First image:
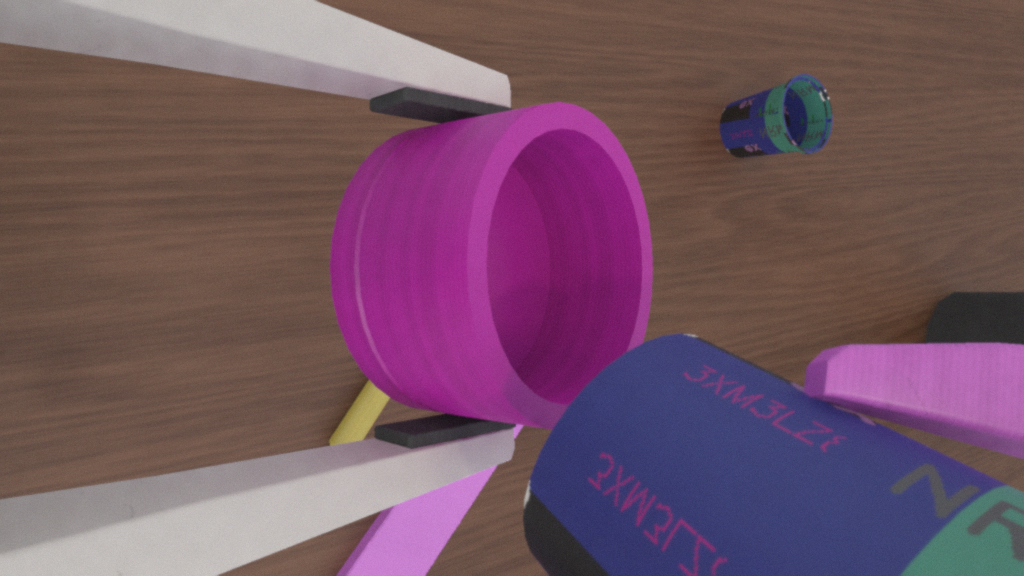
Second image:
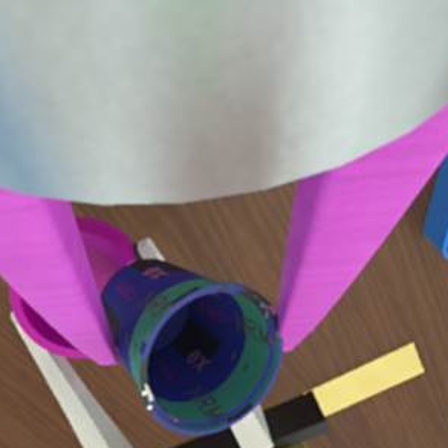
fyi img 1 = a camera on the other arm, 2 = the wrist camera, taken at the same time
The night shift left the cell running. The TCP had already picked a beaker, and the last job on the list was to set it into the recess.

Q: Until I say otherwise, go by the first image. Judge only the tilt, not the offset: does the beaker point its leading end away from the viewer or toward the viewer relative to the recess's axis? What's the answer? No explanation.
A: away

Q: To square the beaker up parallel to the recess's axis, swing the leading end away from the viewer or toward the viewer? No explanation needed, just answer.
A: toward
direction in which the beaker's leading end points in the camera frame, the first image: [-0.58, -0.39, 0.71]
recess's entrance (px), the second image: (75,297)
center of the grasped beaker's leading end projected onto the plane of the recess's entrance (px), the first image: (534,441)
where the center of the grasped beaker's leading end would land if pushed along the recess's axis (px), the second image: (147,294)
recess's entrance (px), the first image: (575,267)
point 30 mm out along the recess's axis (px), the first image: (820,263)
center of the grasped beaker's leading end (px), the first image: (633,457)

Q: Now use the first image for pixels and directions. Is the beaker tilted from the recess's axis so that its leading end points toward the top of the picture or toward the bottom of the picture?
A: up
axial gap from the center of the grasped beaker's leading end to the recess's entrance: 1.34 cm
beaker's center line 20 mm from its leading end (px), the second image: (175,331)

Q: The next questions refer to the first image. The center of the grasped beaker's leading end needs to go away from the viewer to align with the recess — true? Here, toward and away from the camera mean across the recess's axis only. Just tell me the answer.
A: yes

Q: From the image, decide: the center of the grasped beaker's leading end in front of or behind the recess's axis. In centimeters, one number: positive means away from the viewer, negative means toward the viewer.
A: -0.64
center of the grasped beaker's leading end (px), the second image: (145,308)
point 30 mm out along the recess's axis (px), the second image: (57,331)
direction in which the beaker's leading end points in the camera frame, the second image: [-0.41, -0.37, 0.83]
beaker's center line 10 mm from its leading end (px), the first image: (705,514)
